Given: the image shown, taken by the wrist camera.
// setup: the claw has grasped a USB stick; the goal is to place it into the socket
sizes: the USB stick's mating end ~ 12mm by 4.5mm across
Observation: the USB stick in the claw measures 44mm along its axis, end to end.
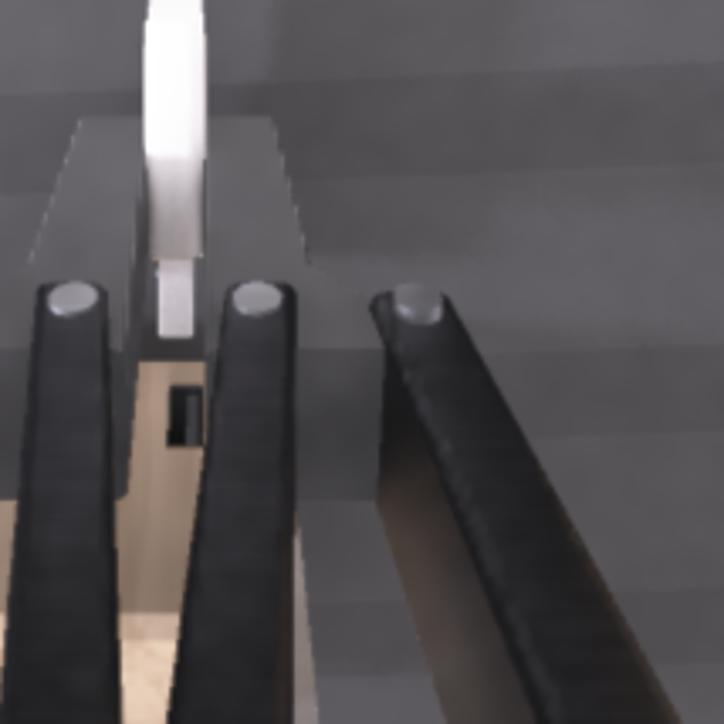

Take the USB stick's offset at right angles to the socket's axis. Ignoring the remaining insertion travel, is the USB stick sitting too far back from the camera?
Yes.

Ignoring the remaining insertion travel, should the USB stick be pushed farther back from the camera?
No.

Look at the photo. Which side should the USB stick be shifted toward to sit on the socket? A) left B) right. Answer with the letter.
B

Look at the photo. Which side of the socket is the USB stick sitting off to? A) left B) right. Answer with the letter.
A

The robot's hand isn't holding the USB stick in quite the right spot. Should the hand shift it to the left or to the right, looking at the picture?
It should shift it to the right.
